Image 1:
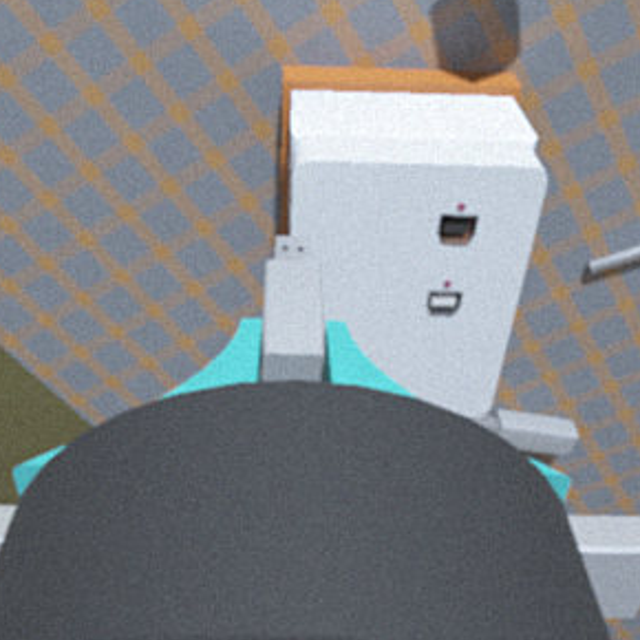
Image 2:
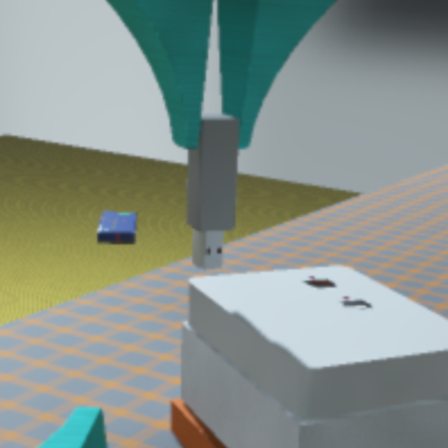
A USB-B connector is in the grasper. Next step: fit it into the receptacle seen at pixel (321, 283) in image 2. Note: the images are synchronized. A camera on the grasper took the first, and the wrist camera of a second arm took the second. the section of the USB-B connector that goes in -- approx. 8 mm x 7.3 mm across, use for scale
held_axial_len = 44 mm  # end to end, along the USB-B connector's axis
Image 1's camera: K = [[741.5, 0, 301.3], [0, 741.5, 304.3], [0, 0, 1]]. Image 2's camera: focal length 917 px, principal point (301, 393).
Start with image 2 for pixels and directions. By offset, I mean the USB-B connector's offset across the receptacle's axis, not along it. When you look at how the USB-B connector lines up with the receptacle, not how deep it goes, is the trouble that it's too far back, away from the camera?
No
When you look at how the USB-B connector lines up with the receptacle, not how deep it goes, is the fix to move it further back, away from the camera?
Yes
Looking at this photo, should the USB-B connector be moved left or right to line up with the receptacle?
It should be moved right.
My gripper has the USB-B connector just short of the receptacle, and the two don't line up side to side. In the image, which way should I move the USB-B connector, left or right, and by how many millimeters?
Right, 36 mm
